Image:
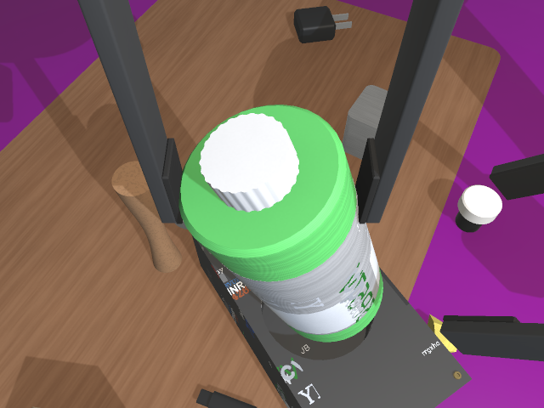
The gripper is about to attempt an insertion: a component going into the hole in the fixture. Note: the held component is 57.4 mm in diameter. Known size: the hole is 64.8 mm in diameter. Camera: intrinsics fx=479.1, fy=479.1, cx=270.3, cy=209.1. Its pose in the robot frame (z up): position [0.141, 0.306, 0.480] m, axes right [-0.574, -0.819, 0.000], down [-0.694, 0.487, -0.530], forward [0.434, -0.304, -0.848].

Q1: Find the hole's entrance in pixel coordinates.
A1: (317, 302)

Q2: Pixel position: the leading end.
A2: (328, 288)

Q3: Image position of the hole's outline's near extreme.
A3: (304, 357)

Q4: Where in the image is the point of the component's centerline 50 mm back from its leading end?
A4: (306, 253)

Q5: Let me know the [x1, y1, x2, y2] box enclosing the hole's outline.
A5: [261, 251, 374, 359]

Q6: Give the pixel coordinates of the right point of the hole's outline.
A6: (374, 317)

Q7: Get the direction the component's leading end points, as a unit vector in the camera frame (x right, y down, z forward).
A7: [0.30, 0.45, 0.84]

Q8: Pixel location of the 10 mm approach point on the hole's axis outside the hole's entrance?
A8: (319, 295)

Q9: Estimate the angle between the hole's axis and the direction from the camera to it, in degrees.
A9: 21.7 deg

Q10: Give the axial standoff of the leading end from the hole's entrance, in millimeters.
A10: 20.8 mm

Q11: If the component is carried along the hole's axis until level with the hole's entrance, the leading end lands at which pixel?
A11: (324, 302)

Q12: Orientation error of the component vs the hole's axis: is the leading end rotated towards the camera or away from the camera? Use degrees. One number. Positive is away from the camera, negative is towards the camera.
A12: 8.6

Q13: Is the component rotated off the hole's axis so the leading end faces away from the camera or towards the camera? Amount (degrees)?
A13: away, 8.6 deg

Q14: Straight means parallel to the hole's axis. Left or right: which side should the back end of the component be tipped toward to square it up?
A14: Right

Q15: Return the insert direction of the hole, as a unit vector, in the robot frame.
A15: [0.00, 0.00, -1.00]

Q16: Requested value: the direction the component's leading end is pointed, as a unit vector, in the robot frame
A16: [-0.12, -0.28, -0.95]

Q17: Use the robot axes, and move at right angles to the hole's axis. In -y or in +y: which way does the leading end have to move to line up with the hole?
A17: +y

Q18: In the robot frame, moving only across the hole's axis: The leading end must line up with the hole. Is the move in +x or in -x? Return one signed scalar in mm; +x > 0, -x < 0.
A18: 2.3

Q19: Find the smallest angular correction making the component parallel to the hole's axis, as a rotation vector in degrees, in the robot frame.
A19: [16, -7, 0]
